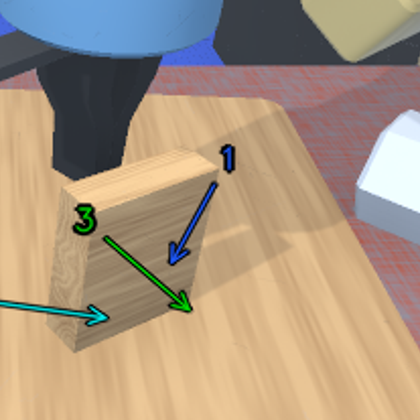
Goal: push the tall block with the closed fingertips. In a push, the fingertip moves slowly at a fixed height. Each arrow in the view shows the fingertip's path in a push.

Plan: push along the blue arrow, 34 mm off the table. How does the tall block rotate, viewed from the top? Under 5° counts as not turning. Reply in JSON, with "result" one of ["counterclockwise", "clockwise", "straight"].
{"result": "clockwise"}
